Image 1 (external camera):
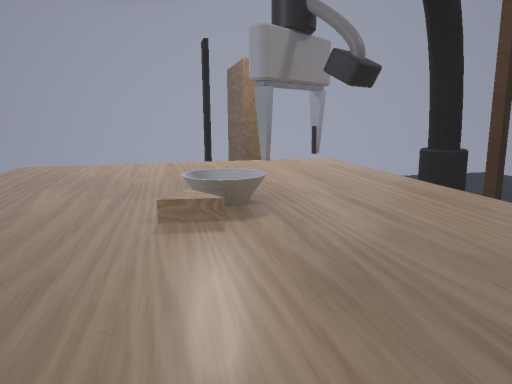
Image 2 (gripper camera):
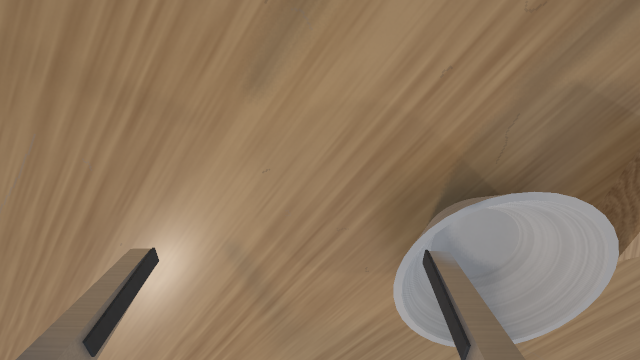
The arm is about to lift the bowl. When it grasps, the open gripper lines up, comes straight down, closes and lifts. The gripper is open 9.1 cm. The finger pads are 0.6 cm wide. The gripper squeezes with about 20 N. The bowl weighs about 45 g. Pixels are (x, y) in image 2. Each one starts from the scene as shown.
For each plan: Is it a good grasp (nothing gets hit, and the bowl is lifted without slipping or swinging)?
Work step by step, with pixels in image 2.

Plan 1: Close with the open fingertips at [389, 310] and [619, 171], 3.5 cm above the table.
Way in: clear.
Between the pads: nothing. They close 0.7 cm short of it.
Answer: No.

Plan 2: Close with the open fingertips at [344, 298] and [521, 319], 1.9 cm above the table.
Way in: a finger hits the bowl at [536, 333].
Answer: No.
